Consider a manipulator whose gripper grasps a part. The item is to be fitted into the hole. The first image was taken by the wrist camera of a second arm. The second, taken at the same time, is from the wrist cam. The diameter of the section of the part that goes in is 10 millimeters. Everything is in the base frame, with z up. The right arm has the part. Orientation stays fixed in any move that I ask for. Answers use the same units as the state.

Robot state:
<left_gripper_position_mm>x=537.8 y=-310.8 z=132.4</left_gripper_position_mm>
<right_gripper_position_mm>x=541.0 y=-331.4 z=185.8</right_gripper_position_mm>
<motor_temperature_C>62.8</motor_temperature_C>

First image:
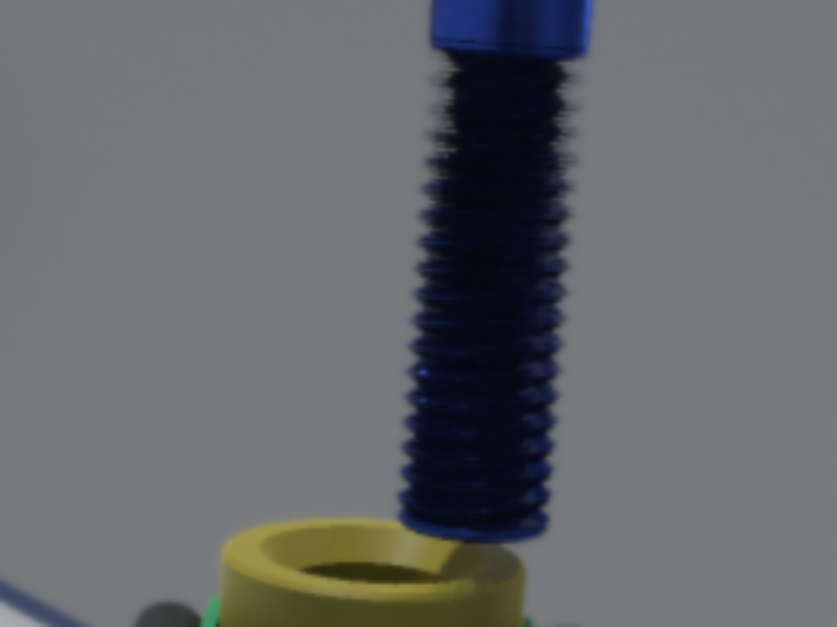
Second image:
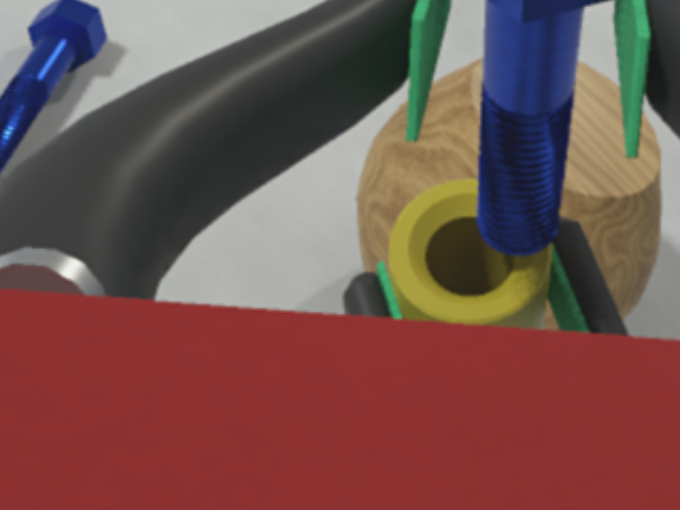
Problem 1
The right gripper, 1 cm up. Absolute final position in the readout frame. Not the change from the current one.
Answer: x=541.0 y=-331.4 z=195.8
